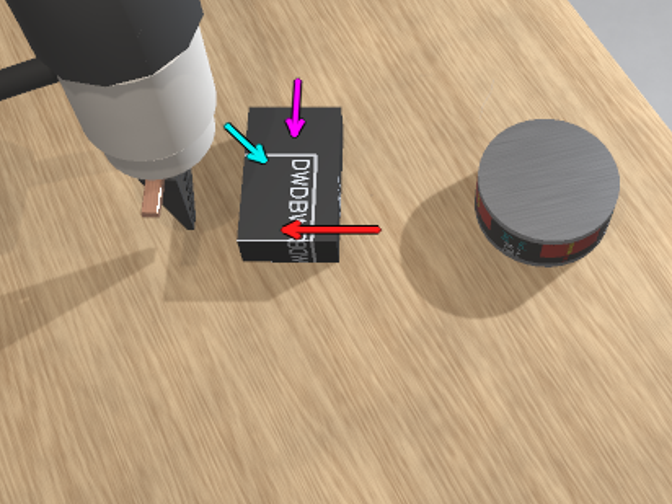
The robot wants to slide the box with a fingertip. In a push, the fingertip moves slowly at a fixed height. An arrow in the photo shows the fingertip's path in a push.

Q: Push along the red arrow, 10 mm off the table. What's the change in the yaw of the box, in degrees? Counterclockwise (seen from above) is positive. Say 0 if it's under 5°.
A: -29
